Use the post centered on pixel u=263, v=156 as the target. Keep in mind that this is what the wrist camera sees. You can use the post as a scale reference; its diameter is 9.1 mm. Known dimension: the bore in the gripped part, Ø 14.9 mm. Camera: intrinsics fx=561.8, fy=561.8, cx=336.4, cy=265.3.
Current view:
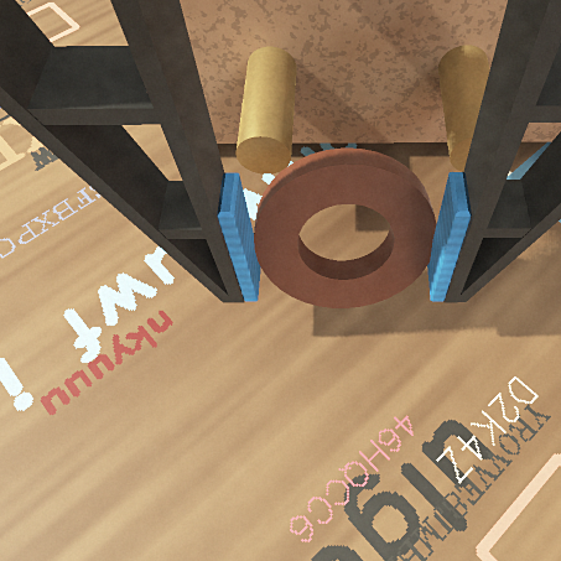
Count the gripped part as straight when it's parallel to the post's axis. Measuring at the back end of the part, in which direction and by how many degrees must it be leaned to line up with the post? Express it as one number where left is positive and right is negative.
+2°
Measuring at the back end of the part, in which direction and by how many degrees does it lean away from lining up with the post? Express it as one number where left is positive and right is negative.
-2°
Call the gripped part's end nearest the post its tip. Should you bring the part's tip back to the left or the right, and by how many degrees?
The right, 2°
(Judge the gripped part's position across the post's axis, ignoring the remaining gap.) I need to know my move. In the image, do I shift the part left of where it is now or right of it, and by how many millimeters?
Left of it, 13.6 mm
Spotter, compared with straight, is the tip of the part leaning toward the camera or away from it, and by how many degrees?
Away from the camera, 18°
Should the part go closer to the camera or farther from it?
Closer
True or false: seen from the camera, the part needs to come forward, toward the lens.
True
